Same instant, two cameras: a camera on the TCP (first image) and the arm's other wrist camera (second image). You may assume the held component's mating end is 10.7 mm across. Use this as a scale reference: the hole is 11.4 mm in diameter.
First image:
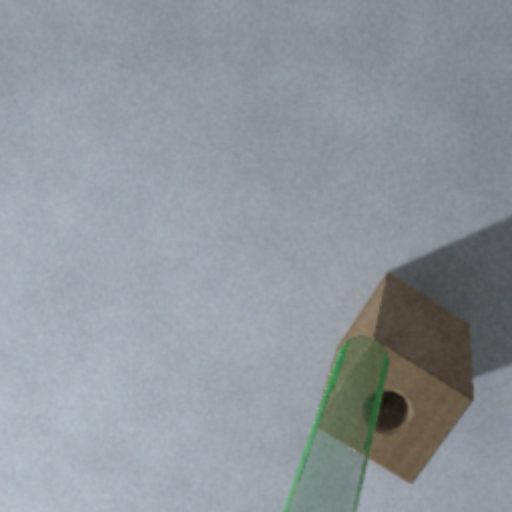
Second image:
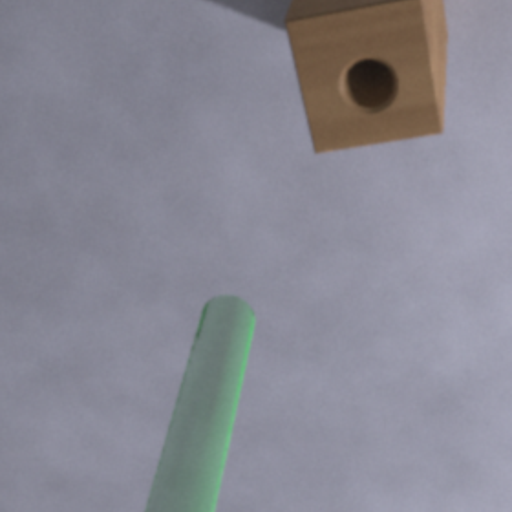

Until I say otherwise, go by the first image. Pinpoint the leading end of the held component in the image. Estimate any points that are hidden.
(363, 359)
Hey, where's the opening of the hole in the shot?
(387, 411)
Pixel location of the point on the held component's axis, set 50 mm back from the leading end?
(332, 467)
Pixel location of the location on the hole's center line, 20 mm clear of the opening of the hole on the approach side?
(383, 441)
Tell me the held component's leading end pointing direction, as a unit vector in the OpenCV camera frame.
[0.04, -0.37, 0.93]
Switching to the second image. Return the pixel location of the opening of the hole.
(368, 85)
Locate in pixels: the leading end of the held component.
(229, 315)
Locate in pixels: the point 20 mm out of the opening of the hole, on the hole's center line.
(361, 122)
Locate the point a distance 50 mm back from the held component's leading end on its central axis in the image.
(186, 485)
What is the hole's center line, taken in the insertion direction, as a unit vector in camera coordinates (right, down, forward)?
[0.12, -0.63, 0.77]
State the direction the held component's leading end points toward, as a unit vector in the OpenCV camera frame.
[0.09, -0.63, 0.77]
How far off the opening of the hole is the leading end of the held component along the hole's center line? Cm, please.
5.67 cm
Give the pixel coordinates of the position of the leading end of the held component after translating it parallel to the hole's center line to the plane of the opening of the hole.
(270, 185)
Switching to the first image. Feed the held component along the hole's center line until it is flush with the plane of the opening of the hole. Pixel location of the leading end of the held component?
(380, 285)
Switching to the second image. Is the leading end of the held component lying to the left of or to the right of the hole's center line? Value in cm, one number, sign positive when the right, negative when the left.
-1.63
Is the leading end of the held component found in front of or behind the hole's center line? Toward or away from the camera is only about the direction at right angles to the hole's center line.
behind
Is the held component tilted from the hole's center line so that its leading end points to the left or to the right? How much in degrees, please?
left, 2°
